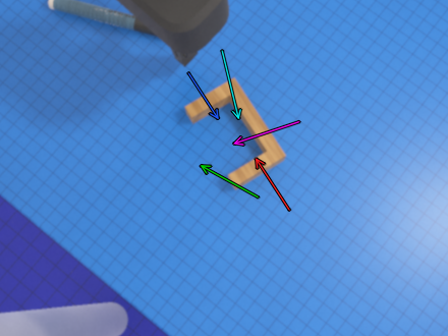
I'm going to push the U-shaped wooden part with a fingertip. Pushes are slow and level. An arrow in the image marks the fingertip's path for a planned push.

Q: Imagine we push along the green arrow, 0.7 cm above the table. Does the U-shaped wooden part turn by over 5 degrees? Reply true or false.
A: true
